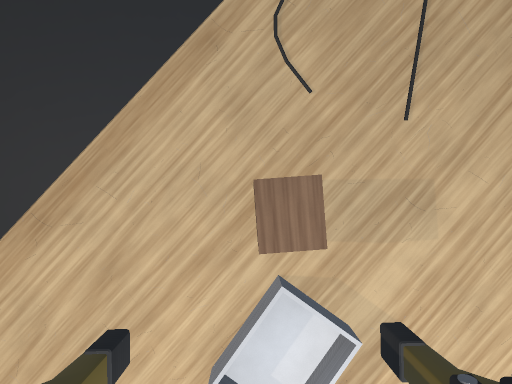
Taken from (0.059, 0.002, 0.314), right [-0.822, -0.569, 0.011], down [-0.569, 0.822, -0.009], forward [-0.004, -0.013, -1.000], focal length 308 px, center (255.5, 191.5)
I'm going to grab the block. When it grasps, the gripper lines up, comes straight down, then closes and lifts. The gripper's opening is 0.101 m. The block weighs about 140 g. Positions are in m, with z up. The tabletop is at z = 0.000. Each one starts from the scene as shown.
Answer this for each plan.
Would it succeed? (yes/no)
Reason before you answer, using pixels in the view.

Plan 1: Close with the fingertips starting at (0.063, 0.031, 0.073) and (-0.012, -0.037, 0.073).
Open fingertips: (226, 223) and (354, 205)
Their height above the table: 0.073 m
Way in: clear.
The fingers overlap it by 0.008 m from their tips.
Width at the pads: 0.052 m
Once gripped, the pads press on it head-on.
Weight: about 140 g
Center of mass: (284, 211), 0.001 m horizontally from the middle of where it's gripped
The pads can hold that.
Answer: yes

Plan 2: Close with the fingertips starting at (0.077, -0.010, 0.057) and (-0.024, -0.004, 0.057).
Open fingertips: (243, 171) and (338, 245)
Their height above the table: 0.057 m
Way in: clear.
The fingers overlap it by 0.024 m from their tips.
Width at the pads: 0.074 m
Once gripped, the pads press on it about 15° from head-on.
Weight: about 140 g
Center of mass: (284, 211), 0.007 m horizontally from the middle of where it's gripped
The pads can hold that.
Answer: yes

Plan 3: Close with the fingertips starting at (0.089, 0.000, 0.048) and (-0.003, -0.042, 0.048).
Open fingertips: (225, 173) and (339, 193)
Their height above the table: 0.048 m
Way in: clear.
The fingers overlap it by 0.034 m from their tips.
Width at the pads: 0.053 m
Once gripped, the pads press on it about 10° from head-on.
Weight: about 140 g
Center of mass: (284, 211), 0.025 m horizontally from the middle of where it's gripped
The pads can hold that.
Answer: yes

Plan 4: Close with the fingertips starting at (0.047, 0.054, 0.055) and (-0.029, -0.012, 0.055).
Open fingertips: (228, 254) and (347, 241)
Their height above the table: 0.055 m
Way in: clear.
The fingers overlap it by 0.026 m from their tips.
Width at the pads: 0.051 m
Once gripped, the pads press on it head-on.
Weight: about 140 g
Center of mass: (284, 211), 0.028 m horizontally from the middle of where it's gripped
The pads can hold that.
Answer: yes

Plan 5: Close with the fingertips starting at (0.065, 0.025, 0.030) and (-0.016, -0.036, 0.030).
Open fingertips: (233, 212) and (342, 207)
Their height above the table: 0.030 m
Way in: clear.
The fingers overlap it by 0.051 m from their tips.
Width at the pads: 0.051 m
Once gripped, the pads press on it head-on.
Weight: about 140 g
Center of mass: (284, 211), 0.002 m horizontally from the middle of where it's gripped
The pads can hold that.
Answer: yes

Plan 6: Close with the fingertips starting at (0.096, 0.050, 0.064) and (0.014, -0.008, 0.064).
Open fingertips: (180, 217) and (305, 216)
Their height above the table: 0.064 m
Way in: a finger hits the block at (309, 209).
Answer: no
